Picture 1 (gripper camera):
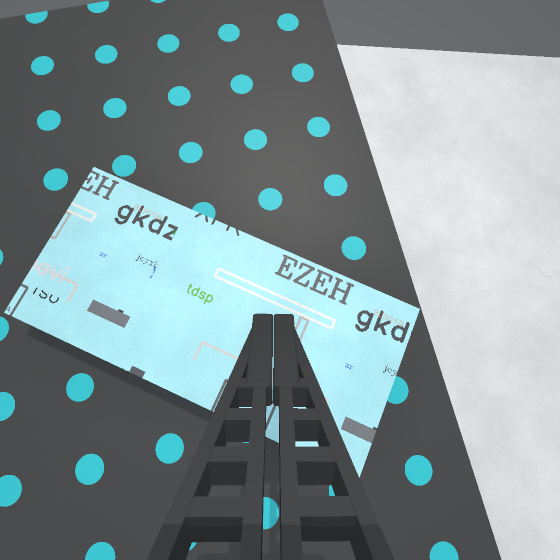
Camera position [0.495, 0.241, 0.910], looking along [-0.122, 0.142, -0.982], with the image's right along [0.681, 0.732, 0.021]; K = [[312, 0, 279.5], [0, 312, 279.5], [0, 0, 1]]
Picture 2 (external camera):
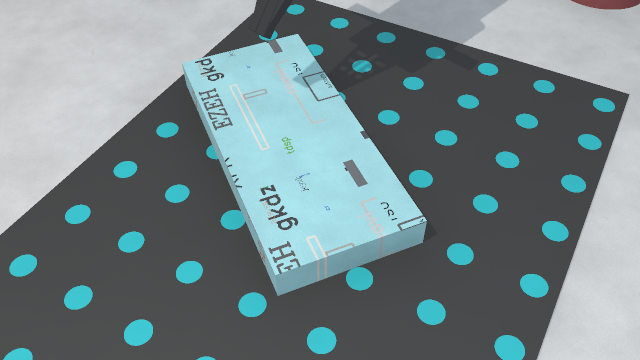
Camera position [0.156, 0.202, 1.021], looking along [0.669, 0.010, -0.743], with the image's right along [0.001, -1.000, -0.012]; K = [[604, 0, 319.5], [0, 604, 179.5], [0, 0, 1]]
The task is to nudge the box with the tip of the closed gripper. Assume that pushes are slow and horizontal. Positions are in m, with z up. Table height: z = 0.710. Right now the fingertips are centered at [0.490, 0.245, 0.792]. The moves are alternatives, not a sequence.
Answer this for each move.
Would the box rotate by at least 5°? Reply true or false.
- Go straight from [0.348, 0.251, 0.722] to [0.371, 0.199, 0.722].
true
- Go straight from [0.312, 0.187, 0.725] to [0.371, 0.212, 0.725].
false
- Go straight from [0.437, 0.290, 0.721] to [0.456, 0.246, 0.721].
false
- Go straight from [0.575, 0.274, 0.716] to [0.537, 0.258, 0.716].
false
